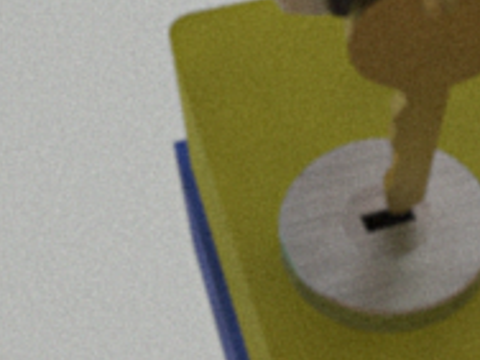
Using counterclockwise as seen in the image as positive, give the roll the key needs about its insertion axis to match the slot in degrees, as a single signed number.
12
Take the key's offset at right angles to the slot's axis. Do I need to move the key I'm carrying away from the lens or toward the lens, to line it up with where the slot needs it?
I need to move it toward the lens.
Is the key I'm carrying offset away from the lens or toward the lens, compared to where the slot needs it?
It's offset away from the lens.
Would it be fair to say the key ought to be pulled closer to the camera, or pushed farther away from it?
pulled
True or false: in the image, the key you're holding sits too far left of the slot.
False
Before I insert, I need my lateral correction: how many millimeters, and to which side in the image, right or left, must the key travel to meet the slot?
1.0 mm, left
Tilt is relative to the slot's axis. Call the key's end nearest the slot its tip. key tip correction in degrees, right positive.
3
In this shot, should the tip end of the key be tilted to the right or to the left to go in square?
It should be tilted to the right.
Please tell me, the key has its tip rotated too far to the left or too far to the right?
Too far to the left.
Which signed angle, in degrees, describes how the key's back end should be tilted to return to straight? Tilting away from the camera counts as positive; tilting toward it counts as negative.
+8°
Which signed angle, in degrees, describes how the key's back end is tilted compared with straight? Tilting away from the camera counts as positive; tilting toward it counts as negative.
-8°
